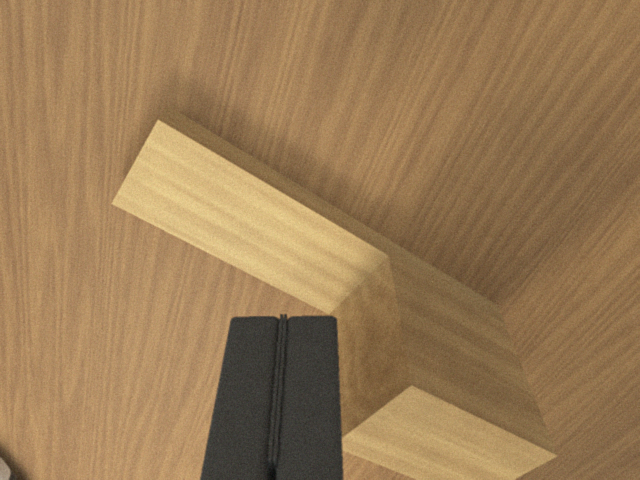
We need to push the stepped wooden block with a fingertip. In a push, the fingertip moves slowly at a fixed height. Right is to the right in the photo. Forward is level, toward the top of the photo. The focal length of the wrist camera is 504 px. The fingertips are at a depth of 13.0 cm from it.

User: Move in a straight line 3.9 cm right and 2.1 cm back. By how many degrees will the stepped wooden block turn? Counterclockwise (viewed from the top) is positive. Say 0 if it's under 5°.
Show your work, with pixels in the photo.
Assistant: The push goes from [285, 333] to [425, 383].
In the photo, it goes mostly right.
The center of mass is at [395, 337]. Projected to the push's height, it's at [406, 408].
The push's line passes above the center of mass.
Pushing right, above the center of mass, turns it clockwise.
Answer: -16
